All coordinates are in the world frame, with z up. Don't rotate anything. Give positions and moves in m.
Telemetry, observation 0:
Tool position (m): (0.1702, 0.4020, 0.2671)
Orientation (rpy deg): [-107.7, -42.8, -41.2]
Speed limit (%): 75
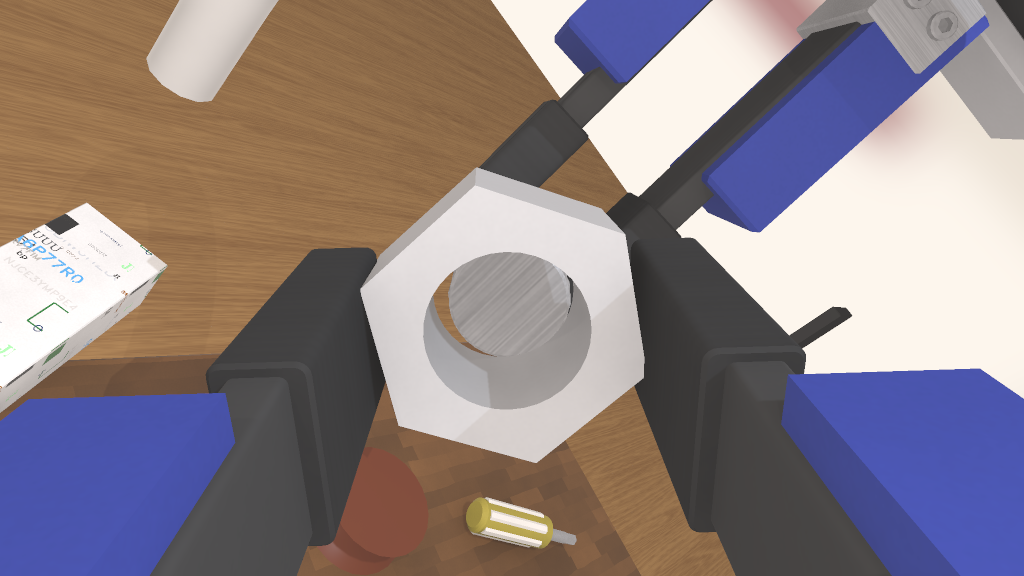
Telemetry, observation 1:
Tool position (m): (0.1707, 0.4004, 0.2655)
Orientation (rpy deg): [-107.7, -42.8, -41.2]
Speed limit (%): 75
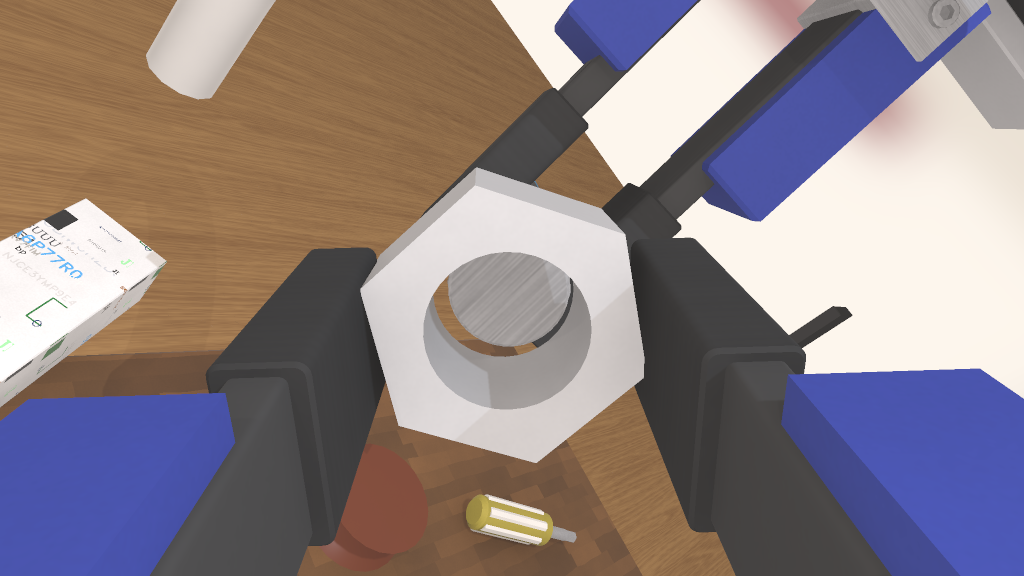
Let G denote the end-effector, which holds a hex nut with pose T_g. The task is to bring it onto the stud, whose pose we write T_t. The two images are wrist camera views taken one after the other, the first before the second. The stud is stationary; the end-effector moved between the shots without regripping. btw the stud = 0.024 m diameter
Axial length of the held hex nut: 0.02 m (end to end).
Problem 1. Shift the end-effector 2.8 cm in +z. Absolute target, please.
(0.1707, 0.4004, 0.2935)
